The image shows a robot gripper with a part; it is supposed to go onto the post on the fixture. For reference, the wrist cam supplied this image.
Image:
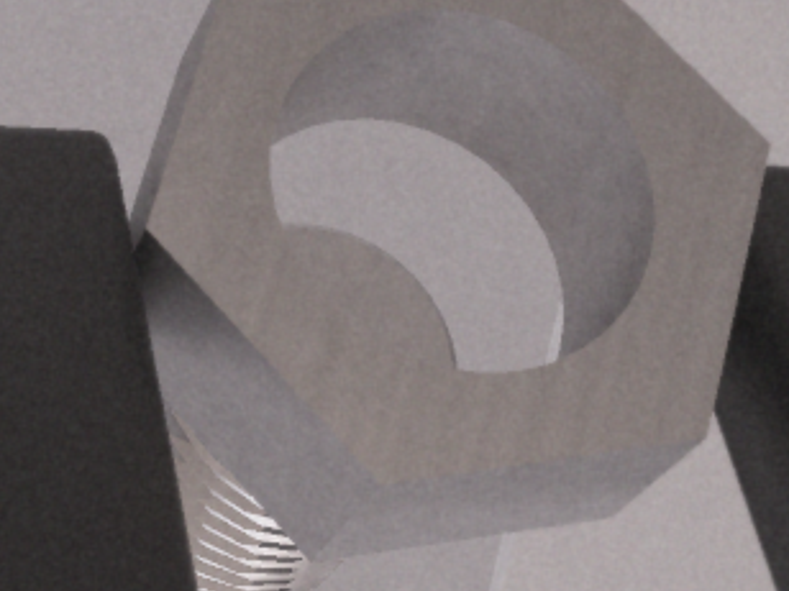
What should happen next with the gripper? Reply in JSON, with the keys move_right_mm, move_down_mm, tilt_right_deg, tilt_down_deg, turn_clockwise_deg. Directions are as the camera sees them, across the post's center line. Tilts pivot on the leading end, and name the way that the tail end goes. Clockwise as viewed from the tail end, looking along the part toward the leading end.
{"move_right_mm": -0.3, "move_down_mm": -0.2, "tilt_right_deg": 0, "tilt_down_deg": 0, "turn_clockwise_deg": 0}
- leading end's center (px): (385, 284)
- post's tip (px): (315, 358)
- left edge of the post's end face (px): (171, 356)
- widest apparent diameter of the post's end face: 303 px
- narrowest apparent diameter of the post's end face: 266 px
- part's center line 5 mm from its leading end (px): (429, 228)
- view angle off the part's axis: 25°
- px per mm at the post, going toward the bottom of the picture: 29.6
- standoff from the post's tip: 8 mm
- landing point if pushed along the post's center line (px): (325, 364)
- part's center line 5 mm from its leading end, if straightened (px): (429, 228)
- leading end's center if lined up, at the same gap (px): (375, 278)
